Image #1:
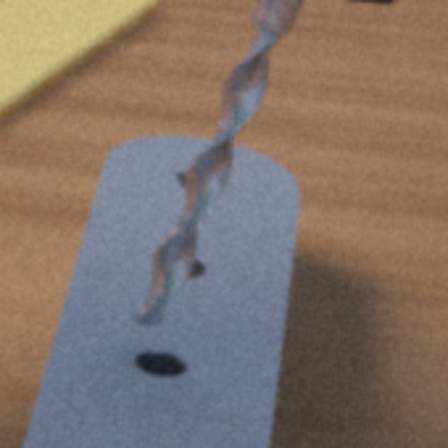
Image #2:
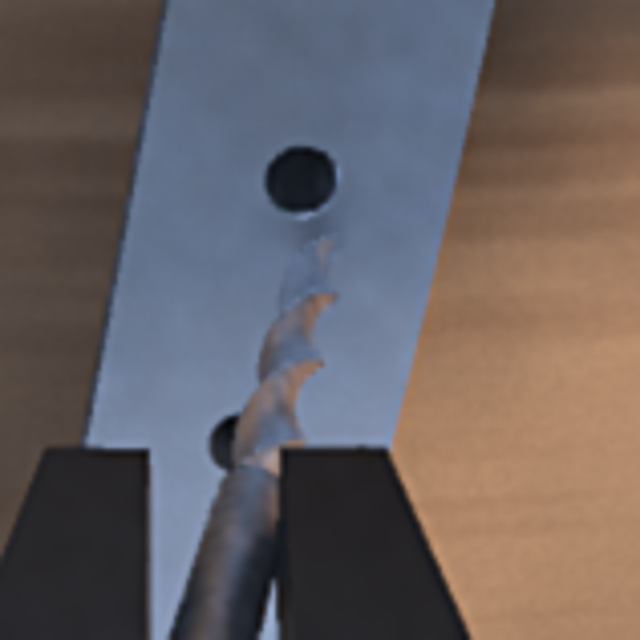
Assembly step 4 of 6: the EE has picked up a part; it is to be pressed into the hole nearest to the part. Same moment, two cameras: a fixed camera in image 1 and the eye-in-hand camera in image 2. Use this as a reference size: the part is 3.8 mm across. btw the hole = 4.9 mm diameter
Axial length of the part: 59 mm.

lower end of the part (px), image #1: [148, 320]
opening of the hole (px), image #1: [160, 362]
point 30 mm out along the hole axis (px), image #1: [216, 85]
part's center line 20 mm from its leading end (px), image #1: [220, 145]
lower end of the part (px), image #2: [320, 249]
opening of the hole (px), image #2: [301, 181]
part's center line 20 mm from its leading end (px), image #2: [285, 383]
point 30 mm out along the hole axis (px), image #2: [340, 377]
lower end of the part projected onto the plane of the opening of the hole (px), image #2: [318, 237]
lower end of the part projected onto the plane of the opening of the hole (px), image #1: [144, 339]
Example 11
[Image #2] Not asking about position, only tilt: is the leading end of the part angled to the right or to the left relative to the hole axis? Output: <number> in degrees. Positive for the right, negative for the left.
10
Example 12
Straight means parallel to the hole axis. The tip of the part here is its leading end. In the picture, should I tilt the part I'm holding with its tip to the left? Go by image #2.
Yes
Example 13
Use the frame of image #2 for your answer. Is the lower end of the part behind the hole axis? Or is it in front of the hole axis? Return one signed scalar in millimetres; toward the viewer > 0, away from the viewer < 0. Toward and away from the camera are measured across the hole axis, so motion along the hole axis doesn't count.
-4.3
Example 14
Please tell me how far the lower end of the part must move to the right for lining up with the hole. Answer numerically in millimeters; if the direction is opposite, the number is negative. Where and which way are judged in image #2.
-0.4
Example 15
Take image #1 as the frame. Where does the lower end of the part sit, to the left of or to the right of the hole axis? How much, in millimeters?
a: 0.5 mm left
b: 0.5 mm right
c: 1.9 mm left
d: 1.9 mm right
c
